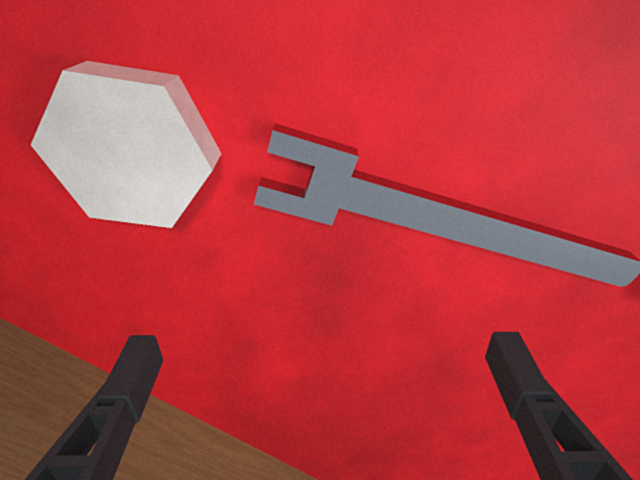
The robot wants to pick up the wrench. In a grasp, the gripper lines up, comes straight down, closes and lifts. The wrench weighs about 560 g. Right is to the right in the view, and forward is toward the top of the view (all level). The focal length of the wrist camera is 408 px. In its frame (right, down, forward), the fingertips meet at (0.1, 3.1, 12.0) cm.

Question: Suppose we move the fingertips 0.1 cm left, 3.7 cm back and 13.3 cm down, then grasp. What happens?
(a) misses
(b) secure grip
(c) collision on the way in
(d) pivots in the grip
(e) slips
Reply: c

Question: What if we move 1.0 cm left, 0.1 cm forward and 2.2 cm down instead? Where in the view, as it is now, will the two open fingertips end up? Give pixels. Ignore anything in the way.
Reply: (152, 294) and (437, 291)

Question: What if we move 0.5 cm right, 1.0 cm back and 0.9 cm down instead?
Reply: (192, 347) and (487, 344)

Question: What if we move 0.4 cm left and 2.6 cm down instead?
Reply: (172, 290) and (449, 287)

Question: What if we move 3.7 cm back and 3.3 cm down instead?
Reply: (205, 347) and (439, 345)

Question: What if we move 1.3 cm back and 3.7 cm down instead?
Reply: (198, 296) and (447, 293)

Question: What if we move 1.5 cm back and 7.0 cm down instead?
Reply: (217, 252) and (427, 249)
